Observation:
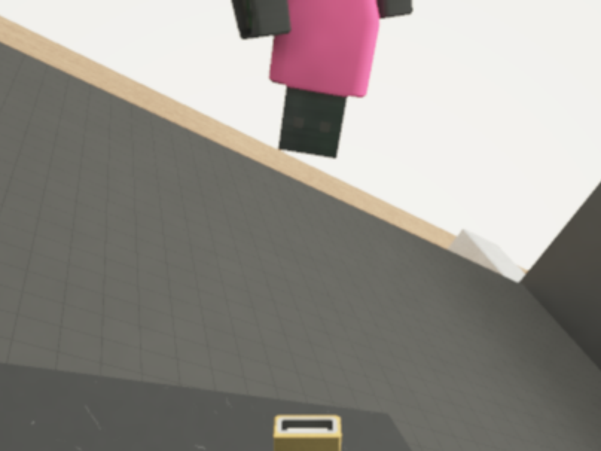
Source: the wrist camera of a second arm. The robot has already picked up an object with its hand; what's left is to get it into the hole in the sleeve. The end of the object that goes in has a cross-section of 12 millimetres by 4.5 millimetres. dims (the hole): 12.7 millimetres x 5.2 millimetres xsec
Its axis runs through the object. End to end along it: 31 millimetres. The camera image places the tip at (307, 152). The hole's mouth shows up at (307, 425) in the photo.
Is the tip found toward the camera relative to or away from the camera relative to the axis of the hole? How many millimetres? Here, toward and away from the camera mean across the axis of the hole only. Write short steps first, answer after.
Tip at (307, 152), hole at (307, 425)
Gap along the axis ≈ 63.5 mm
Pushed straight in, it lands at (306, 418)
Its miss has a component of 7.2 px away from the camera
Scale that way ≈ 2.26 px/mm
Offset = 7.2 / 2.26 = 3.2 mm
Answer: 3.2 mm away
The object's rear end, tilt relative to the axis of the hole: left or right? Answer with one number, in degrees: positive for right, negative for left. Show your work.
Tip at (307, 152)
20 mm back along its center line: (324, 43)
If it were straight, that would be at (307, 41)
The difference has a component of 16.7 px right
At about 5.36 px/mm, that's 16.7 / 5.36 = 3.1 mm
Its rear end leans asin(3.1 / 20) = 9° that way, so its tip points left
Answer: 9
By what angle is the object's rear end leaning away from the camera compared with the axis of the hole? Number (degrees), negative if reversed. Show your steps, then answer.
If it were straight, the object would be seen about 80° from end-on
It's seen about 80° from end-on
Its rear end leans 80 - 80 = 0°
Answer: 0
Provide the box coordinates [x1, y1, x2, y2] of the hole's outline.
[280, 419, 333, 431]
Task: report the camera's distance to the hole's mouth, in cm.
15.4 cm
